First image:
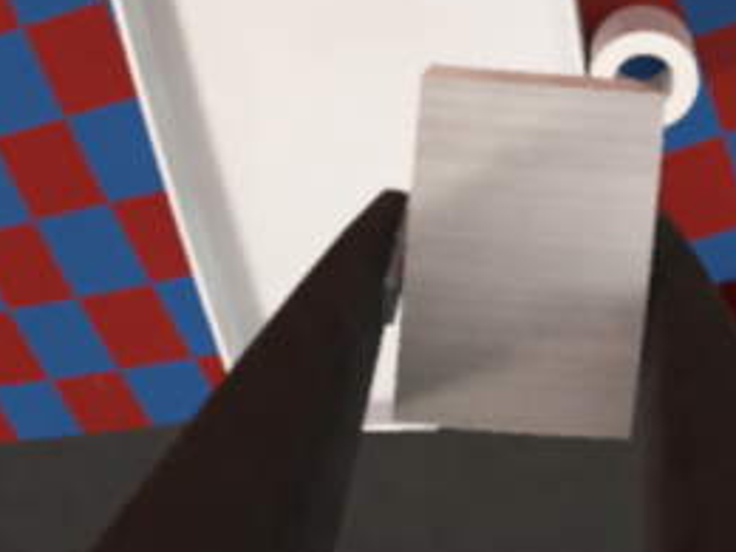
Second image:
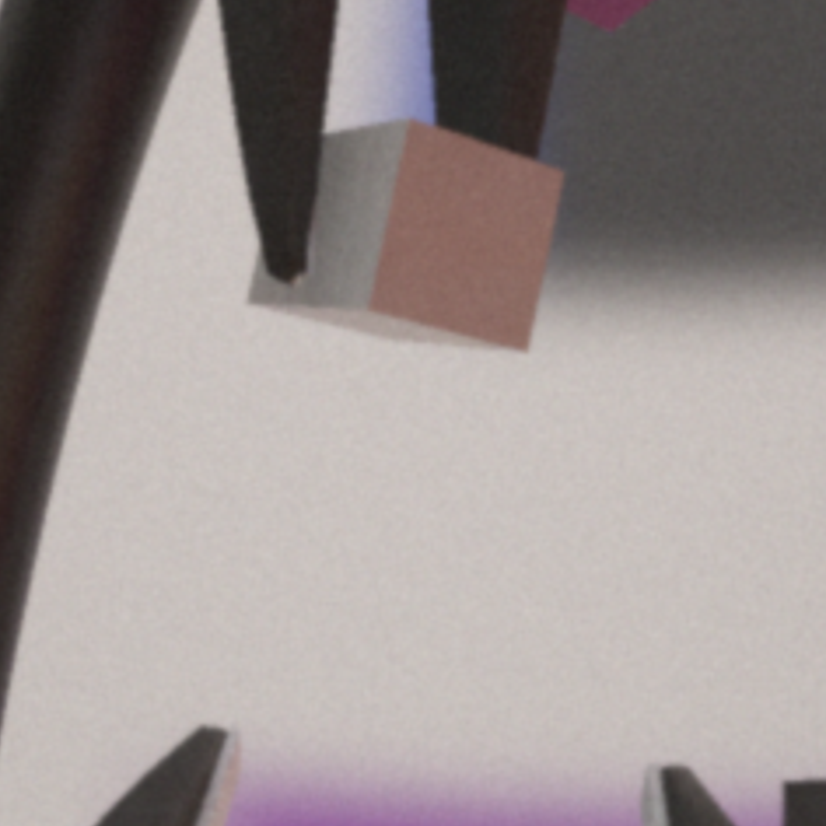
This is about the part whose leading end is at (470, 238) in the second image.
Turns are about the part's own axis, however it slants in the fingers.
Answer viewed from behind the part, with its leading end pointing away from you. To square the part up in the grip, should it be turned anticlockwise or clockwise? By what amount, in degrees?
3.3° anticlockwise
